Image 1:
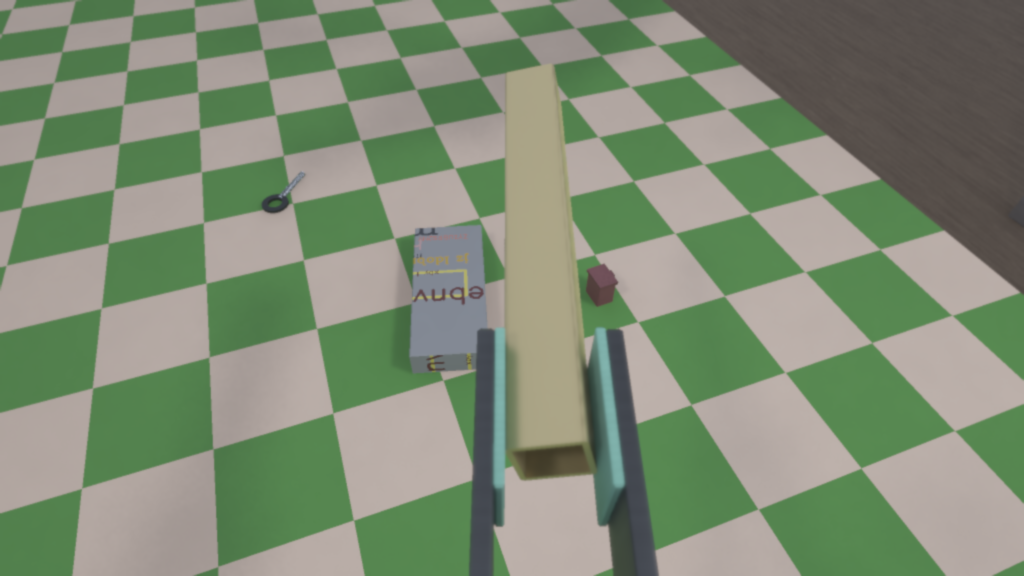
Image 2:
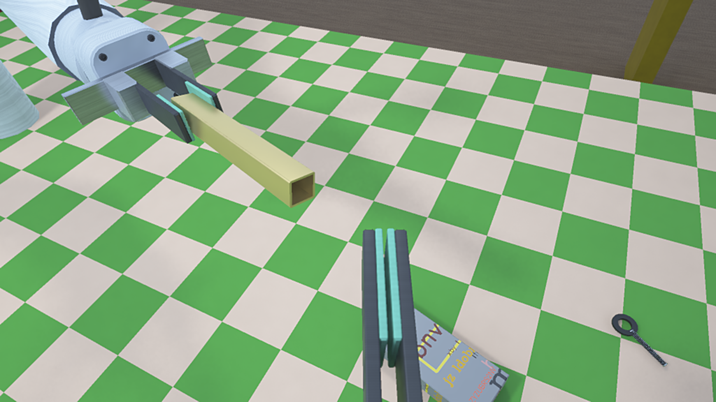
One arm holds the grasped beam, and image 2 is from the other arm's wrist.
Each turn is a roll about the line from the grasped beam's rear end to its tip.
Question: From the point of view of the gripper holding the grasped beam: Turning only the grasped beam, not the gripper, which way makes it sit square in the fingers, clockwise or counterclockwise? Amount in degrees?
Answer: 13° clockwise
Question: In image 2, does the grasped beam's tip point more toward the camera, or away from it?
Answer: Toward
